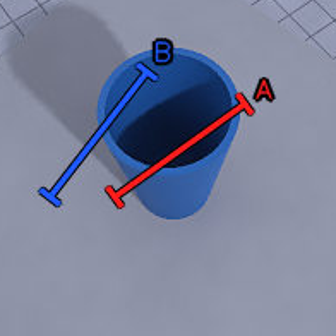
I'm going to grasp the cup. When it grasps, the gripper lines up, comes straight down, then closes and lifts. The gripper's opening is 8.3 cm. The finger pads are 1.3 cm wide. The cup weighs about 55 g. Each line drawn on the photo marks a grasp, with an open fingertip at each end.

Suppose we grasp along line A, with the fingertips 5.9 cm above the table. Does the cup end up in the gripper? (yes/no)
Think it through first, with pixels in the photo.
Open fingertips: (114, 196) and (244, 104)
Way in: clear.
The fingers overlap it by 4.1 cm from their tips.
Width at the pads: 6.1 cm
Once gripped, the pads press on it head-on.
Weight: about 55 g
Center of mass: (171, 152), 0.5 cm horizontally from the middle of where it's gripped
The pads can hold that.
Answer: yes
